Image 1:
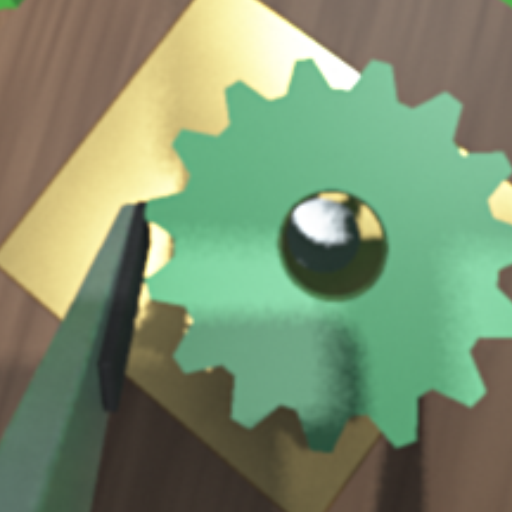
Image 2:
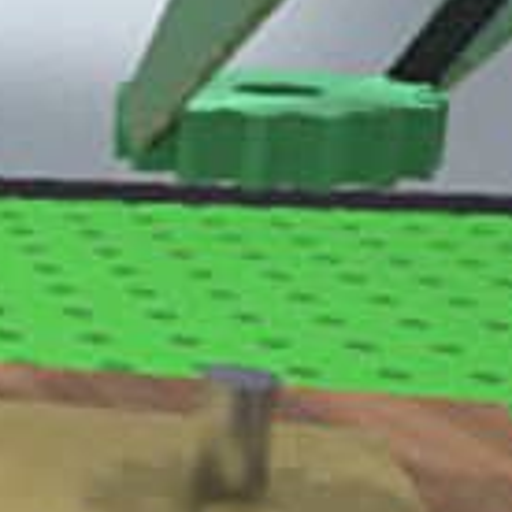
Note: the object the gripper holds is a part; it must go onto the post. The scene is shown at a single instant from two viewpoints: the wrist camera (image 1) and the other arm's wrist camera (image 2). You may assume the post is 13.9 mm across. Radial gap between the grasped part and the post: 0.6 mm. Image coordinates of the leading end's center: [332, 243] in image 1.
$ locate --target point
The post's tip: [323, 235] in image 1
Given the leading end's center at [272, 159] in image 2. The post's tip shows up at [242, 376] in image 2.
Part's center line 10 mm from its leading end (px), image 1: [332, 245]
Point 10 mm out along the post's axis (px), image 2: [250, 322]
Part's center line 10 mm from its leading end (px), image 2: [278, 100]
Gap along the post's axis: 3.89 cm
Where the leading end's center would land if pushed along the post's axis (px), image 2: [242, 376]
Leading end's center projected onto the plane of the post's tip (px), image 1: [323, 235]
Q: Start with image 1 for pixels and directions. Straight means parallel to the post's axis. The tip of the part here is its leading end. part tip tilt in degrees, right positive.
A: 2
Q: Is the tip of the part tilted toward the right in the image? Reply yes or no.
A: yes
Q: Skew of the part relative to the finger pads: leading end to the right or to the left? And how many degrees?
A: Right, 2°
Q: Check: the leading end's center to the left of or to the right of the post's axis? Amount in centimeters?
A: 0.00 cm
